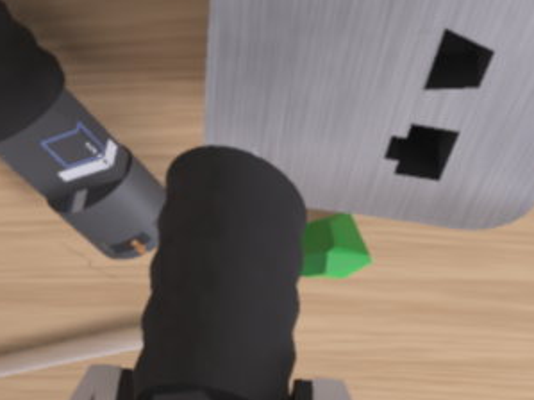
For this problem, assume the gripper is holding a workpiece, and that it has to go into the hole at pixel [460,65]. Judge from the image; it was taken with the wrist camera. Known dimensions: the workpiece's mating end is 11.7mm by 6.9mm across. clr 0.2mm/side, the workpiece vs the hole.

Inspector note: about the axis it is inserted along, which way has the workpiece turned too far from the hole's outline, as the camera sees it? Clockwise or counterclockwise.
counterclockwise
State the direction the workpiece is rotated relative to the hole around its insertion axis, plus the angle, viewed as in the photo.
counterclockwise, 26°
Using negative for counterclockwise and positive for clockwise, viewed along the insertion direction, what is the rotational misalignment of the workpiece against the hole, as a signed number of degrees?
-26°
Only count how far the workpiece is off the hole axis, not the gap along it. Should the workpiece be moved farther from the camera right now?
No
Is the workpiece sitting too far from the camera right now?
Yes
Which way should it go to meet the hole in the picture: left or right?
Right
